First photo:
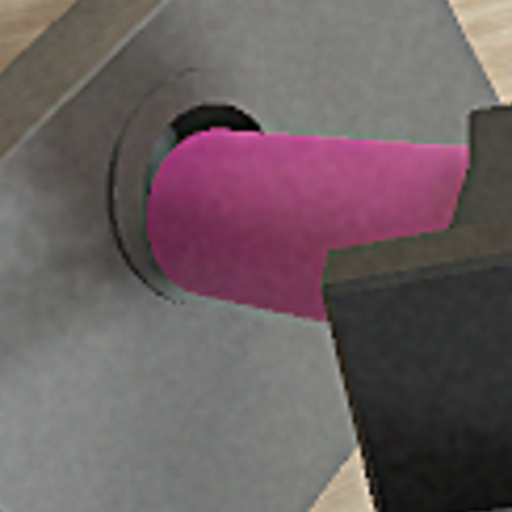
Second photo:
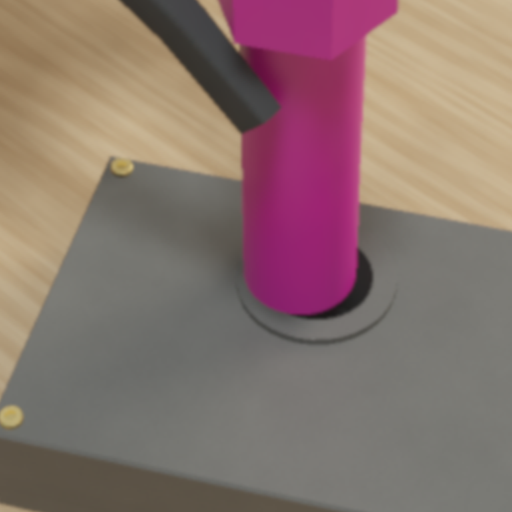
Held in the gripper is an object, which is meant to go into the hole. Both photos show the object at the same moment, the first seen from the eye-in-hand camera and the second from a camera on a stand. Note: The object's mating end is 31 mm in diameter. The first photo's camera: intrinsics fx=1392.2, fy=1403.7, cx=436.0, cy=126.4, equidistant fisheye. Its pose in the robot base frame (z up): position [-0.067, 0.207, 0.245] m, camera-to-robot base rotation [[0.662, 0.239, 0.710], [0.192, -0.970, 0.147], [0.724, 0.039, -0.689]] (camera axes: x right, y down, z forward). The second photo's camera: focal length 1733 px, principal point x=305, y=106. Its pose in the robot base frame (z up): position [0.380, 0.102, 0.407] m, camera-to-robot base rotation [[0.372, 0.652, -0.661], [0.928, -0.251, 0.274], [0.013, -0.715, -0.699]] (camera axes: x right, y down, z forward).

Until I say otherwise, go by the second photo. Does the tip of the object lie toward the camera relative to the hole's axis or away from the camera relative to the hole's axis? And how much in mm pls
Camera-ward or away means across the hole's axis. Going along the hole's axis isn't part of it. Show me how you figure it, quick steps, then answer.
The second photo: tip at x=299, y=270, hole at x=316, y=275
The first photo: tip at x=215, y=213, hole at x=213, y=187
Let g be the gap along the axis, d the offset away from the second photo's camera, and s the offset to the right in the second photo
s ≈ -4.7 mm
In the second photo it looks 1.3 mm out along the axis: 0.64 g + 0.77 d + 0.01 s = 1.3
In the first photo it looks 0.9 mm out along the axis: 0.61 g - 0.69 d + 0.39 s = 0.9
Solving: g = 3.3 mm, d = -1.0 mm
So: Toward, 1.0 mm
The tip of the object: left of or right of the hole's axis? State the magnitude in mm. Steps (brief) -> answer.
Tip at x=299, y=270, hole at x=316, y=275
Gap along the axis ≈ 3.3 mm
Pushed straight in, it lands at x=299, y=278
Its miss has a component of 17.1 px left
Scale that way ≈ 3.59 px/mm
Offset = 17.1 / 3.59 = 4.8 mm
So: Left, 4.8 mm
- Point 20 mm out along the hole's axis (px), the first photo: x=281, y=195
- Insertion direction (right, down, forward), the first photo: [-0.72, -0.04, 0.69]
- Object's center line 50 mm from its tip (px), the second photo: x=301, y=144
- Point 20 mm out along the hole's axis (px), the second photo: x=317, y=228
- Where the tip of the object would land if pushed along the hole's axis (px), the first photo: x=204, y=211
